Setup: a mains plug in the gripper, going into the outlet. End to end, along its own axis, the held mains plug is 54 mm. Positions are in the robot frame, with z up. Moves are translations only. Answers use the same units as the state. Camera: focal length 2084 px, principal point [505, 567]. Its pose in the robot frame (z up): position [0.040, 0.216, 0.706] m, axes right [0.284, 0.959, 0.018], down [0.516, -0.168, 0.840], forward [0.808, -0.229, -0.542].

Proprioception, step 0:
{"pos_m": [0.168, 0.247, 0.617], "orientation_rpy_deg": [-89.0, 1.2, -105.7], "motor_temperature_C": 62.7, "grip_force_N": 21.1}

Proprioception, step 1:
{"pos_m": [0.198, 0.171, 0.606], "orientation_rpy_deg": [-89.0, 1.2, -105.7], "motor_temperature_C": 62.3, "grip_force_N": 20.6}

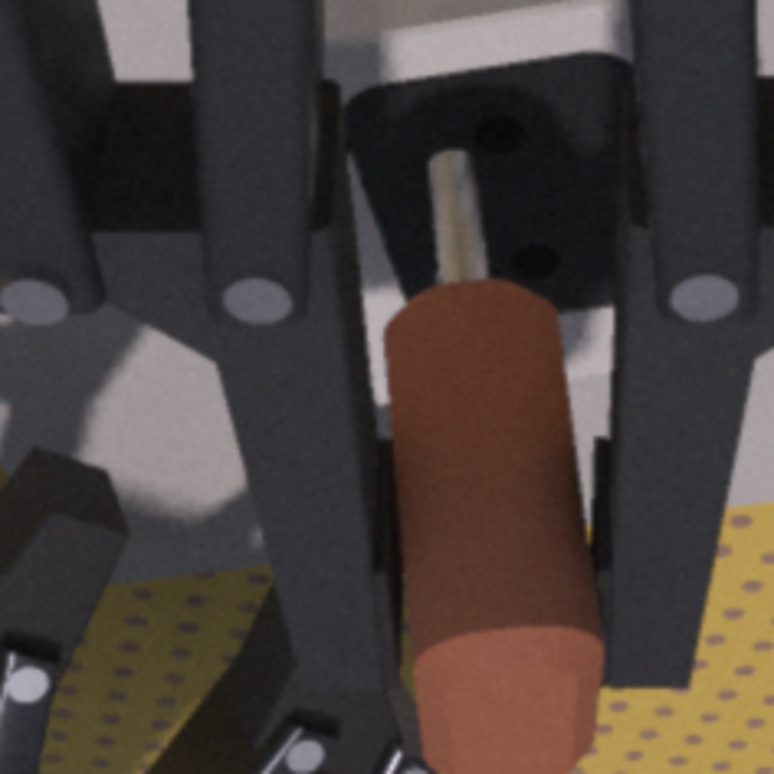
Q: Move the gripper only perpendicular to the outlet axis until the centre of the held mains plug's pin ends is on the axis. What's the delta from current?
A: [0.005, 0.005, 0.000]

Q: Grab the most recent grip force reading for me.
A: 20.6 N
